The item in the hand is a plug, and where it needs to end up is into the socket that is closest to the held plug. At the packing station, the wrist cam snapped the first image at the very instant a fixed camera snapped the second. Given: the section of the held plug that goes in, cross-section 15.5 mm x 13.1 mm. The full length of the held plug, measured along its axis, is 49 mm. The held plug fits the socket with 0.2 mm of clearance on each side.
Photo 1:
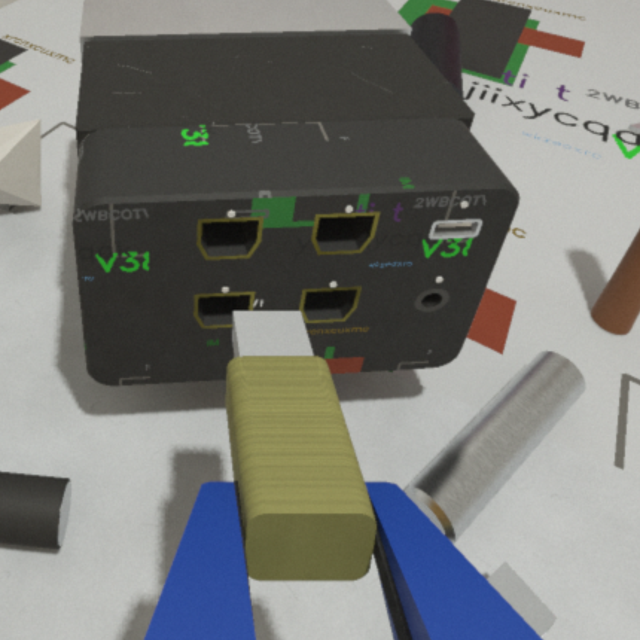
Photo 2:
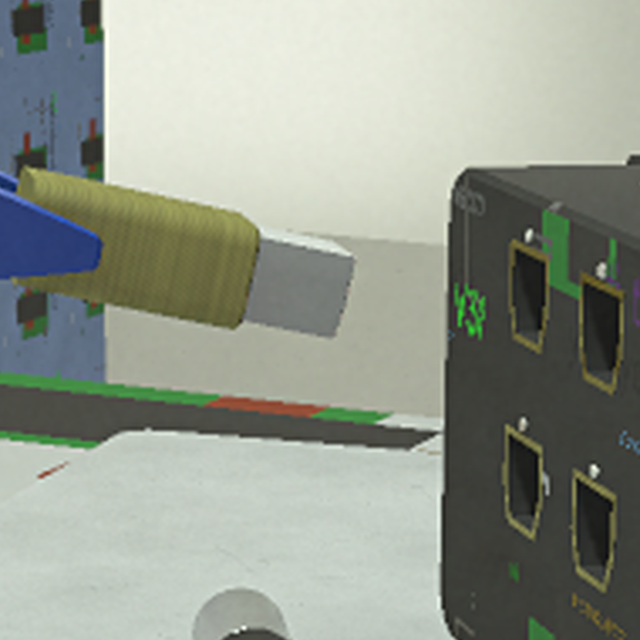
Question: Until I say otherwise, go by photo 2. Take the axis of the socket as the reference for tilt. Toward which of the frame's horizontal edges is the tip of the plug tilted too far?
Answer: Toward the bottom edge
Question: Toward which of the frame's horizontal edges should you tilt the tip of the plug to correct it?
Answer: Toward the top edge
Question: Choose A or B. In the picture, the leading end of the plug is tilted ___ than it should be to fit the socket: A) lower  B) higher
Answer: A
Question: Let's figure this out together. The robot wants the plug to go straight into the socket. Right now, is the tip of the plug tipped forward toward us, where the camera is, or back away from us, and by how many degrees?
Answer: Forward toward us, 2 degrees.
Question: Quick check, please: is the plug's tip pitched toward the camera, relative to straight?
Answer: Yes
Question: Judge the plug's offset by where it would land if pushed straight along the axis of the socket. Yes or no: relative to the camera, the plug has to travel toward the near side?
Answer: No
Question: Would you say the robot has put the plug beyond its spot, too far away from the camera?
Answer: No
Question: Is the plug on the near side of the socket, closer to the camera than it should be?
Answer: Yes
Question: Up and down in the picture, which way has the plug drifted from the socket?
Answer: Up
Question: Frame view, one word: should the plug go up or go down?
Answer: down
